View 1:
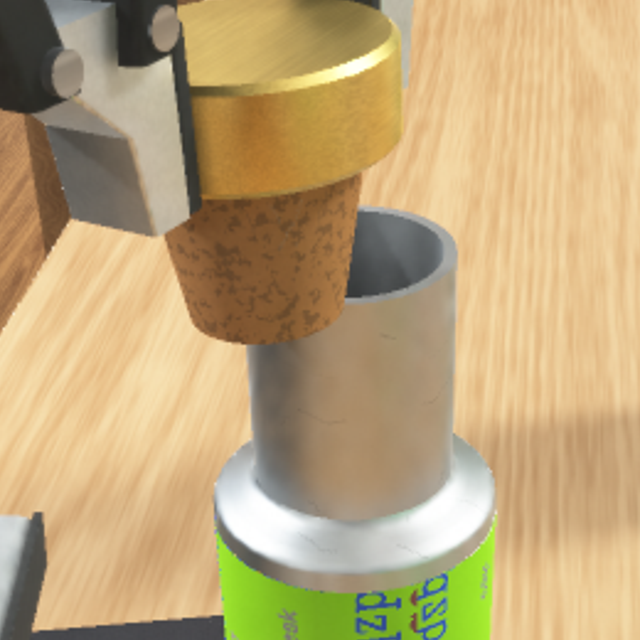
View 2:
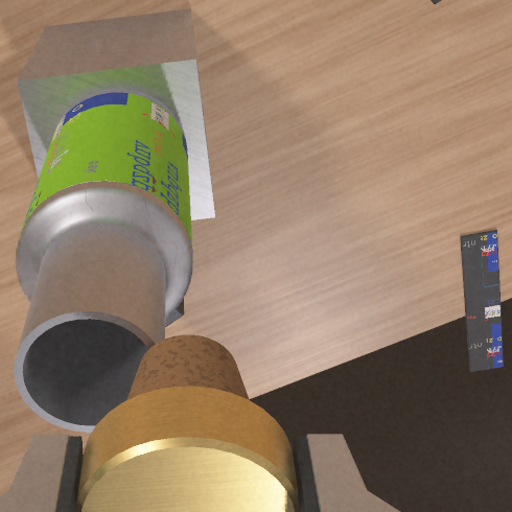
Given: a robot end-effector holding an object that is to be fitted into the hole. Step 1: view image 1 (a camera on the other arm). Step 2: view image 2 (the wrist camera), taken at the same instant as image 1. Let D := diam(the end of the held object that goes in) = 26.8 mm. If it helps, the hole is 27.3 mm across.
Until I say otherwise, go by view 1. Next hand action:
Swing the object's rear end 2.4° to the near side, pivoting on its leading end. Shift the object 11 mm right and 17 mm to the far side. Then guide it straight in.
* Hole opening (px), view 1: (347, 252)
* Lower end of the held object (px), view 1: (266, 308)
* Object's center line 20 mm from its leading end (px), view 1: (254, 163)
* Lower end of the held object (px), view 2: (188, 374)
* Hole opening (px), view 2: (89, 374)
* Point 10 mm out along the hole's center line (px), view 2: (84, 408)
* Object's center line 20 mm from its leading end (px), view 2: (188, 450)
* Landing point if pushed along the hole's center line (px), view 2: (188, 372)
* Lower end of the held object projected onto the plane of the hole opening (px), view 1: (267, 312)
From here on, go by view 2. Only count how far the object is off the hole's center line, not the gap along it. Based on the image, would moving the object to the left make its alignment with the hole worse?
No
